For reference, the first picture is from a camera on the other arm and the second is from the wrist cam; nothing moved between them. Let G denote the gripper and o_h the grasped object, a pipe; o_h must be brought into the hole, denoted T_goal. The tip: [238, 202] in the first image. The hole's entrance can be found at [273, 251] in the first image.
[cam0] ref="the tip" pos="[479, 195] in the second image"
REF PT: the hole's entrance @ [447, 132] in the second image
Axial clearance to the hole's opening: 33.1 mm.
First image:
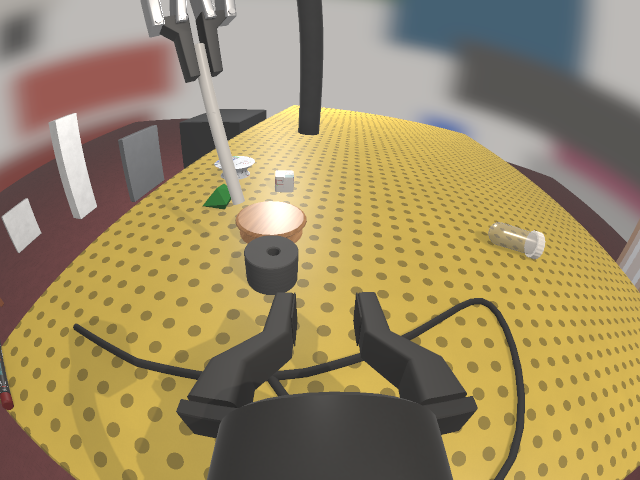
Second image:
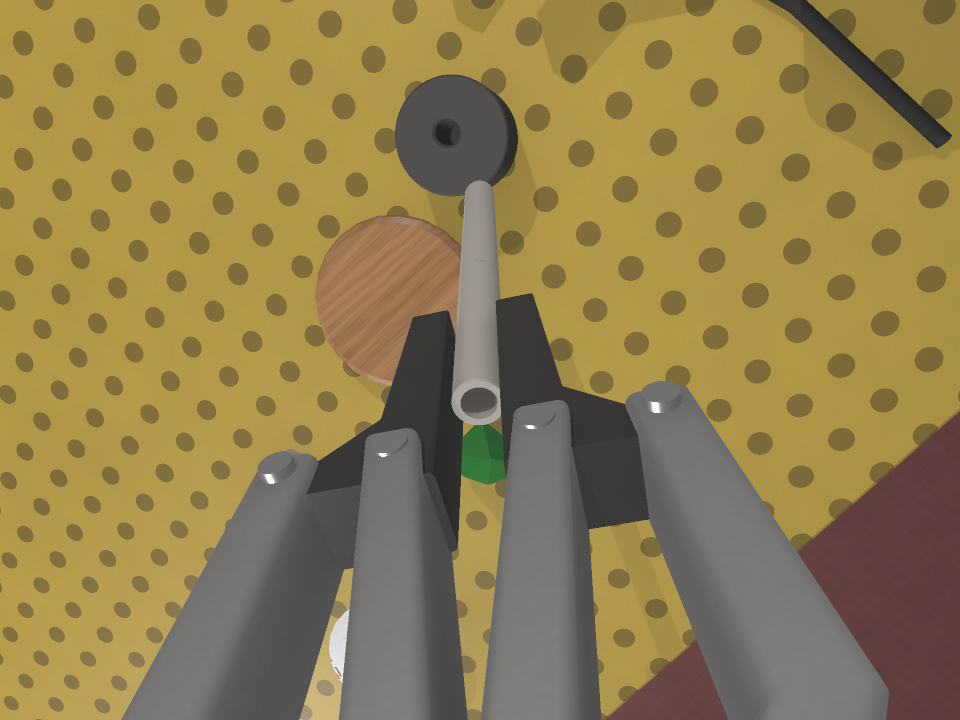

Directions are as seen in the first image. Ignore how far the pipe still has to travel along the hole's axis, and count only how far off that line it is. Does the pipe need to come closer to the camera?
Yes.

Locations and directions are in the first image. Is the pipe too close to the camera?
No.

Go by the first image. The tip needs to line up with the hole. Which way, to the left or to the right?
Right

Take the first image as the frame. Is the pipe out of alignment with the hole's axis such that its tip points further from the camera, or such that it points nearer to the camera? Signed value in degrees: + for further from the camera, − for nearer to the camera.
-11

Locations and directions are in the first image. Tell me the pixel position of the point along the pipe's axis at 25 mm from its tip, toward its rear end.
[228, 167]

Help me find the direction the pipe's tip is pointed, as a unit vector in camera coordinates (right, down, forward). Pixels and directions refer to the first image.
[0.20, 0.87, 0.45]

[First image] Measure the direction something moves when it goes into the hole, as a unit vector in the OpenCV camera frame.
[-0.09, 0.81, 0.57]

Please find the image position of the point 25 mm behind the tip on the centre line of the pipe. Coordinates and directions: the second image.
[479, 222]

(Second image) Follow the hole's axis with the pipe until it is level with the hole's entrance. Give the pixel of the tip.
[497, 192]

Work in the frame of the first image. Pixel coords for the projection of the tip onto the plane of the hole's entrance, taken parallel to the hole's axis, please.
[242, 241]
